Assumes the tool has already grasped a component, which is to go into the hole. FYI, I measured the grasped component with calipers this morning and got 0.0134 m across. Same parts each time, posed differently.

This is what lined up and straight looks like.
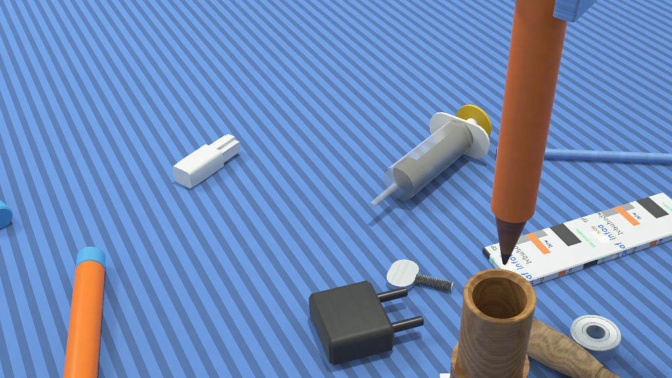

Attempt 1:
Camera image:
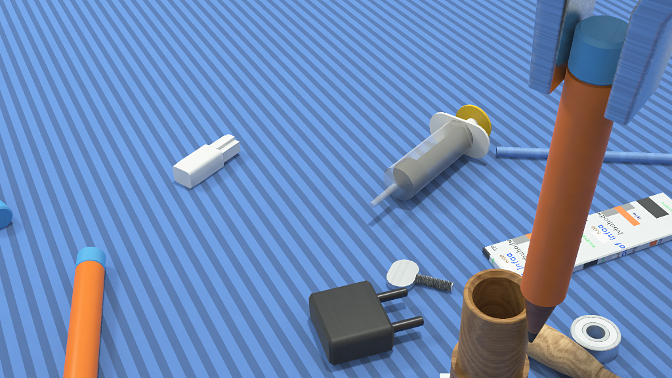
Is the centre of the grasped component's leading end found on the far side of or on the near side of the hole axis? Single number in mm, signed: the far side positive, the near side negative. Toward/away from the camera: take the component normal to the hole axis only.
-20
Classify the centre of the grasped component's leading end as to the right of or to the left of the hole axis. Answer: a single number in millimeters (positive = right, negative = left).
+12
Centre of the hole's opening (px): [500, 294]
